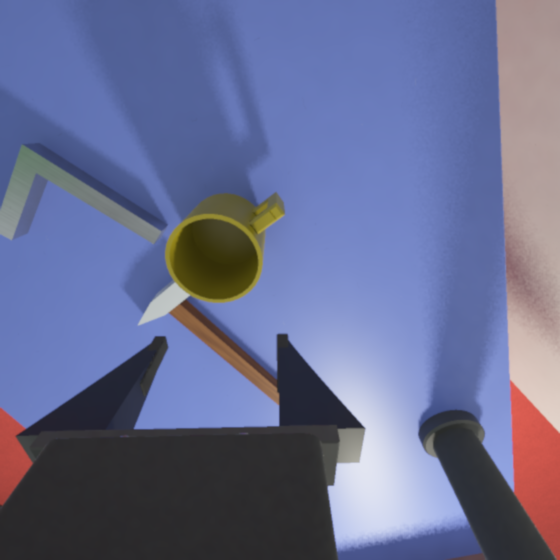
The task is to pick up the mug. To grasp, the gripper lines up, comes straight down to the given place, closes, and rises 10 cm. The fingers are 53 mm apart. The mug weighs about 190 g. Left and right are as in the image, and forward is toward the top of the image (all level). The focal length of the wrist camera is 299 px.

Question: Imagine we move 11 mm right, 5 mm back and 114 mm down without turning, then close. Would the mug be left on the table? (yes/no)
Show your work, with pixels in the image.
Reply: Open fingertips: (225, 258) and (289, 257)
Their height above the table: 69 mm
Way in: clear.
The fingers overlap it by 9 mm from their tips.
Width at the pads: 3 mm
Once gripped, the pads press on it head-on.
Weight: about 190 g
Center of mass: (227, 238), 33 mm horizontally from the middle of where it's gripped
The pads can hold that.
Answer: no
